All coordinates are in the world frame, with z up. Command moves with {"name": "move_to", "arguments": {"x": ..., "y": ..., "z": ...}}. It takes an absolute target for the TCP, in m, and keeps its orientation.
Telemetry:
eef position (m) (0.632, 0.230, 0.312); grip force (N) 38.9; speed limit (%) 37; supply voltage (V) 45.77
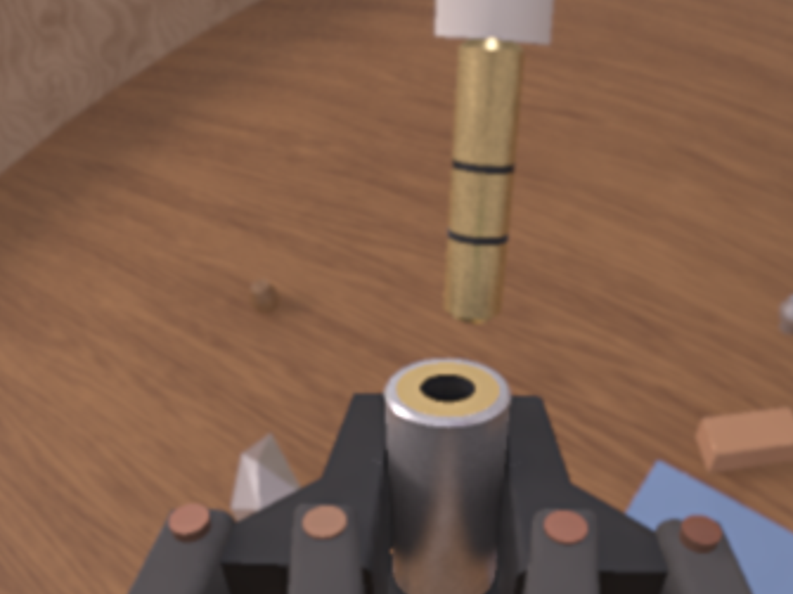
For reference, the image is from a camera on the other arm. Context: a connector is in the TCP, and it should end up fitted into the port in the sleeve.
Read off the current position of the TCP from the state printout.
(0.632, 0.230, 0.312)
